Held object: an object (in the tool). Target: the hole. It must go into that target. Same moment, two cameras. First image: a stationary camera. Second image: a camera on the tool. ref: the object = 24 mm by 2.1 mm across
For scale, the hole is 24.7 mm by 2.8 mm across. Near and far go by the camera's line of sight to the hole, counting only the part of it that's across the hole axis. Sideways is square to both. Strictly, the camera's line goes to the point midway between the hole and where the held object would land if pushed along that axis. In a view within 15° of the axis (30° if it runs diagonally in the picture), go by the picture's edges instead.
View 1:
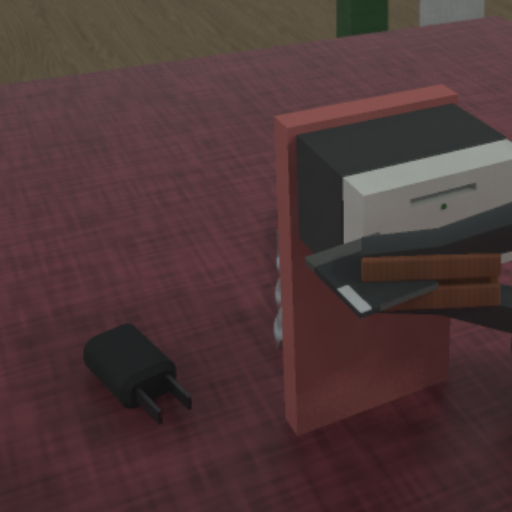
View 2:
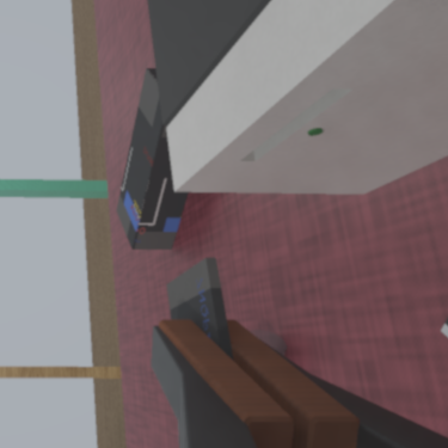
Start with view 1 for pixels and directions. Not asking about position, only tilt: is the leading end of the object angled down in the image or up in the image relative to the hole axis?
down
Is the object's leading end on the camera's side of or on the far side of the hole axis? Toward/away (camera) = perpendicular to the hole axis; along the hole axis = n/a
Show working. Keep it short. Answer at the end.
View 1: leading end at [342, 247], hole at [443, 194]
View 2: leading end at [188, 271], hole at [288, 130]
Let g be the gap along the axis, d the offset away from view 1's camera, and s the offset downward in view 1
s ≈ 32.1 mm
In view 1 it looks -13.8 mm out along the axis: 0.66 g + 0.75 d - 0.06 s = -13.8
In view 2 it looks 26.0 mm out along the axis: 0.93 g - 0.04 d + 0.38 s = 26.0
Solving: g = 13.6 mm, d = -27.8 mm
So: camera's side
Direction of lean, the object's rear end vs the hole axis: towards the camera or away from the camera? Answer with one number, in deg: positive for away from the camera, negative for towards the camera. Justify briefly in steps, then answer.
Leading end at [342, 247]
30 mm back along its center line: [396, 296]
If it were straight, that would be at [391, 298]
The difference has a component of 2.8 px away from the camera
At about 2.79 px/mm, that's 2.8 / 2.79 = 1.0 mm
Its rear end leans asin(1.0 / 30) = 2° that way, so its leading end points towards the camera
So: 2
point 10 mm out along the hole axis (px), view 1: [460, 207]
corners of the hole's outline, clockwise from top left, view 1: [410, 199], [476, 182], [475, 190], [410, 207]
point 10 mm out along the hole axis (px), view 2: [301, 191]
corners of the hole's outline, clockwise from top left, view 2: [239, 161], [332, 88], [352, 89], [255, 161]
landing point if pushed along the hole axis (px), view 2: [181, 212]
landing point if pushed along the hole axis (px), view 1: [322, 226]
